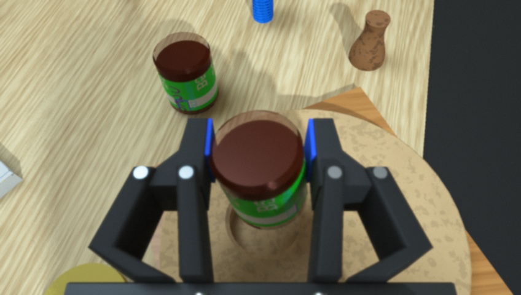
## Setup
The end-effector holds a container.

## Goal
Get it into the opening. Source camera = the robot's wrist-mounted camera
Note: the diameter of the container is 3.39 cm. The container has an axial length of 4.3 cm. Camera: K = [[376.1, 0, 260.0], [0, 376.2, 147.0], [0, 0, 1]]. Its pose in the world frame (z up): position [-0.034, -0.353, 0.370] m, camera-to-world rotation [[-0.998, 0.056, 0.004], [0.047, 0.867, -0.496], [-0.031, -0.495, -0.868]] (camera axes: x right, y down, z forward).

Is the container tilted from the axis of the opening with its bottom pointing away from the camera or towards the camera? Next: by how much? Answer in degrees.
0 degrees

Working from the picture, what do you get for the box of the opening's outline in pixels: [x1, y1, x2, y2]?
[229, 185, 301, 254]

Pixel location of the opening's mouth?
[265, 218]

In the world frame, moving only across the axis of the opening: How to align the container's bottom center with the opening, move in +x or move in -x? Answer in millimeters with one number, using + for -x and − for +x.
-3

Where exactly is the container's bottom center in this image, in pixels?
[269, 194]

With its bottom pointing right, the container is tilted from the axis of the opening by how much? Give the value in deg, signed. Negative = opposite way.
+7

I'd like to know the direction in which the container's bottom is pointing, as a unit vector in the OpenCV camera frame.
[0.15, 0.49, 0.86]

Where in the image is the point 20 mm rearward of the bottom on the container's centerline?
[263, 175]

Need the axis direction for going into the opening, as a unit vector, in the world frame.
[0.00, 0.00, -1.00]

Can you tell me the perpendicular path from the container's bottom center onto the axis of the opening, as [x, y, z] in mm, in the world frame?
[2.7, 1.7, 0.0]

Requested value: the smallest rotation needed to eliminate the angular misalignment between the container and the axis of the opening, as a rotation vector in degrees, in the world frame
[0, -7, 0]

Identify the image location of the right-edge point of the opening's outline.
[301, 217]

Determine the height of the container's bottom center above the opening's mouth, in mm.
27

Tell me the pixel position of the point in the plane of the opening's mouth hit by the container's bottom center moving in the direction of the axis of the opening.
[270, 215]

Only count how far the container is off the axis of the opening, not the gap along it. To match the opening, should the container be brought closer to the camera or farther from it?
Closer
